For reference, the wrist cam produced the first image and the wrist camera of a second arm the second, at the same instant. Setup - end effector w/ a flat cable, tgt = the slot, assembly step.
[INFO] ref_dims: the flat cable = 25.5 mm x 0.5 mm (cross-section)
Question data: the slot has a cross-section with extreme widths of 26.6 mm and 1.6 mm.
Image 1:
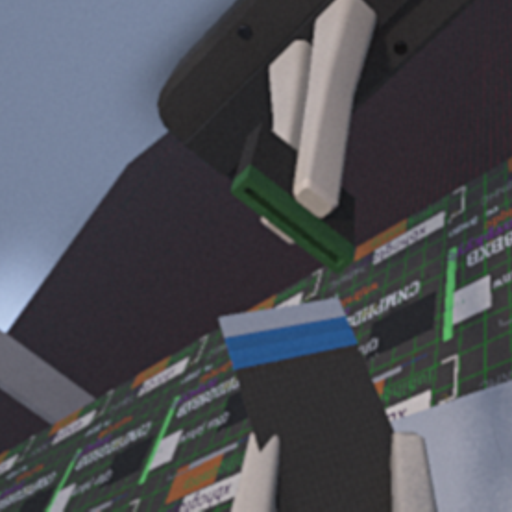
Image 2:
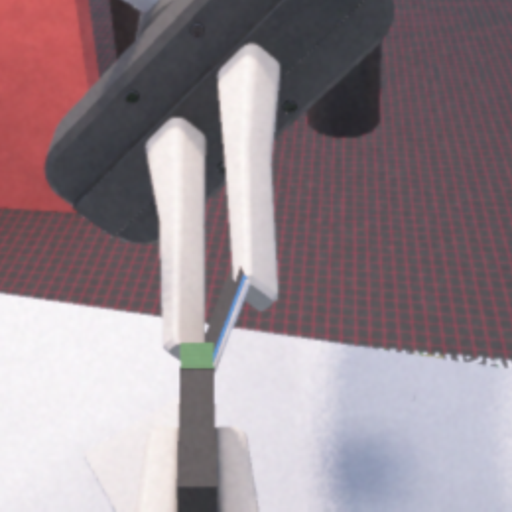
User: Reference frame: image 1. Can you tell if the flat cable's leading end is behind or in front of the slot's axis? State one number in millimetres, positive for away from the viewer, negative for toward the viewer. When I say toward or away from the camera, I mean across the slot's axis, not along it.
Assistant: 6.1
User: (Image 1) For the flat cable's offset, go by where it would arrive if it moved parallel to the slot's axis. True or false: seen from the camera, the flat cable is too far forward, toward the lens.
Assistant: False
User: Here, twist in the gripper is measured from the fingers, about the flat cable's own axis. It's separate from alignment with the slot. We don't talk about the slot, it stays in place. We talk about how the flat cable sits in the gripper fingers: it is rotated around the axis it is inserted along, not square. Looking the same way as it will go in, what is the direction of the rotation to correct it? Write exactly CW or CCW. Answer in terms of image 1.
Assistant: CCW
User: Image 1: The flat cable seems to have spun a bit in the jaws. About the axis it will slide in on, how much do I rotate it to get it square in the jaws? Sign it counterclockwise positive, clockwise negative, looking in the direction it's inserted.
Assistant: 25°
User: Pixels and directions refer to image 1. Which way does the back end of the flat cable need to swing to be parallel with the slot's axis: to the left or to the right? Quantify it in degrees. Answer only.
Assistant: 26° left
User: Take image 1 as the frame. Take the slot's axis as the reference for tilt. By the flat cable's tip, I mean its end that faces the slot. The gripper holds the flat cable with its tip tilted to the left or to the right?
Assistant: The tip is tilted to the left.
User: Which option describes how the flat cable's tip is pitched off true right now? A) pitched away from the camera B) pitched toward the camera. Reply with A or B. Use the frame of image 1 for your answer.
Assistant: B
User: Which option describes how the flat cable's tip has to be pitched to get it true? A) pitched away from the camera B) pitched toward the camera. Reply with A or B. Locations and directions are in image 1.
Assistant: A
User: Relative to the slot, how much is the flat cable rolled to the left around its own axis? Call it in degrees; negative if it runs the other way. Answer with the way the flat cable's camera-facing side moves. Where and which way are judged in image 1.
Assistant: 22
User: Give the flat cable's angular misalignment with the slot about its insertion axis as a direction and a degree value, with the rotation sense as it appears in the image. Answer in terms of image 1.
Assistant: anticlockwise 22 deg
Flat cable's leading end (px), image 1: (281, 307)
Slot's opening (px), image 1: (293, 227)
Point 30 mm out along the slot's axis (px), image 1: (278, 333)
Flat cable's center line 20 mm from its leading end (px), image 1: (318, 409)
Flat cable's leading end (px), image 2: (223, 348)
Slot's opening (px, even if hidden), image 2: (196, 412)
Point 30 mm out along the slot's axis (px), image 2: (196, 285)
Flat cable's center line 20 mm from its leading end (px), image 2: (219, 325)
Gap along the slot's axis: 17.2 mm
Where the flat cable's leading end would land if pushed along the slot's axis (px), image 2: (227, 427)
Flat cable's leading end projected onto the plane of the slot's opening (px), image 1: (289, 250)
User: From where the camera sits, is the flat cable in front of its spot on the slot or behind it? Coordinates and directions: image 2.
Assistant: behind
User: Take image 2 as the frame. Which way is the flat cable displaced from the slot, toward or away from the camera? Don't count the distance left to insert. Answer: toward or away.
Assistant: away
